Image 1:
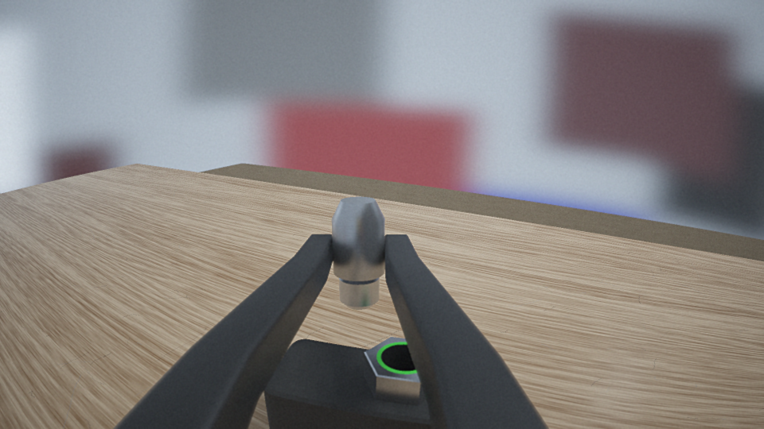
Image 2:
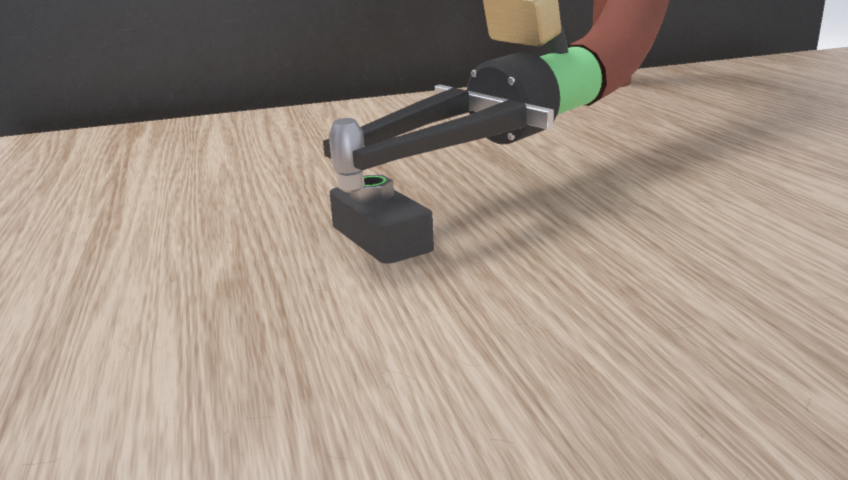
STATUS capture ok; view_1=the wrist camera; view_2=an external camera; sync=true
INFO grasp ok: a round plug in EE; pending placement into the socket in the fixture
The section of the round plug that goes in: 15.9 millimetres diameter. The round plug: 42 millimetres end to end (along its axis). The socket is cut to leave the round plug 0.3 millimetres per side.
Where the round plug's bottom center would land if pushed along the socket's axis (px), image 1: [359, 316]
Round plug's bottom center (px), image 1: [359, 303]
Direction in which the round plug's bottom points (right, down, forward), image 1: [0.00, 0.97, 0.23]
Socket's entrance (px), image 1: [404, 357]
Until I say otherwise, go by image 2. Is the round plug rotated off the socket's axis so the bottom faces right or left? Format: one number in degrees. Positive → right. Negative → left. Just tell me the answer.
0.7
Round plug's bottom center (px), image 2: [351, 188]
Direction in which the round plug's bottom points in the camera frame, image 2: [0.05, 0.89, 0.45]
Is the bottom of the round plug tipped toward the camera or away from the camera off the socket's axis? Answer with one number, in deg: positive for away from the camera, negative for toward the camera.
3.1
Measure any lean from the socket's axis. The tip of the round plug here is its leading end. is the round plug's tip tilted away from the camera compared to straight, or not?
yes
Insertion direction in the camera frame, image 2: [0.04, 0.92, 0.40]
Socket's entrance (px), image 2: [370, 180]
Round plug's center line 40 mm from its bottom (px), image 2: [345, 124]
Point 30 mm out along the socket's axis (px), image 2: [367, 135]
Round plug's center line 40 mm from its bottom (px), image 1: [358, 206]
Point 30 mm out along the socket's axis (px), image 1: [410, 280]
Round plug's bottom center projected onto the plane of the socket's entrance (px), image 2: [352, 198]
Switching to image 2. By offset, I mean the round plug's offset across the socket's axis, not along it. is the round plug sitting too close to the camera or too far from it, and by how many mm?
too close to the camera, 30.1 mm
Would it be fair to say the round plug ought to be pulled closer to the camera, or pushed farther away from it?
pushed
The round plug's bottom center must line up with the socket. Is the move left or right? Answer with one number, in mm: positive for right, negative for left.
12.4
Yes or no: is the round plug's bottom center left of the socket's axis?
Yes
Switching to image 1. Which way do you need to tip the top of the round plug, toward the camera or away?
toward
